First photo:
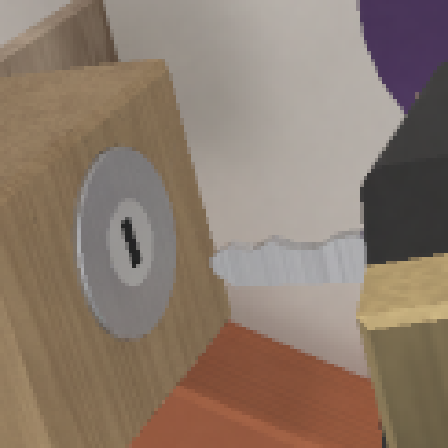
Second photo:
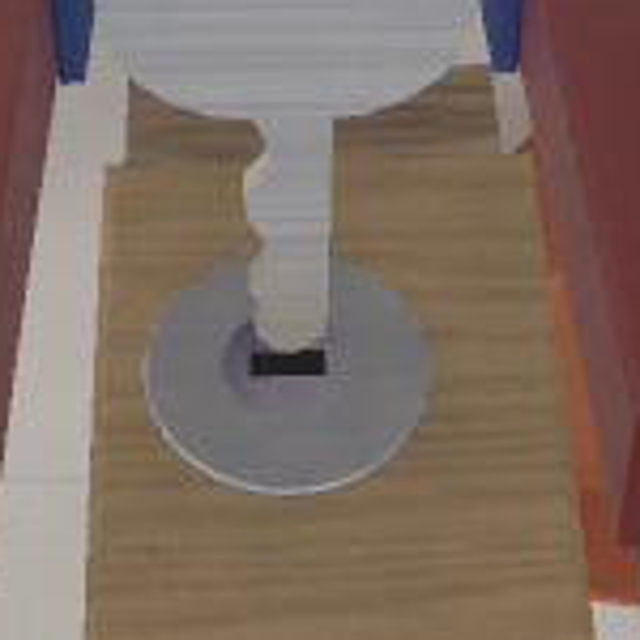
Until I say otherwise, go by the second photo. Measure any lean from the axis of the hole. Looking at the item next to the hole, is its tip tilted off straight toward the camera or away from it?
Its tip is tilted off toward the camera.

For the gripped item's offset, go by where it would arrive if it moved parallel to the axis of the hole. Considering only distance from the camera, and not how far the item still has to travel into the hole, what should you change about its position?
Move it farther from the camera
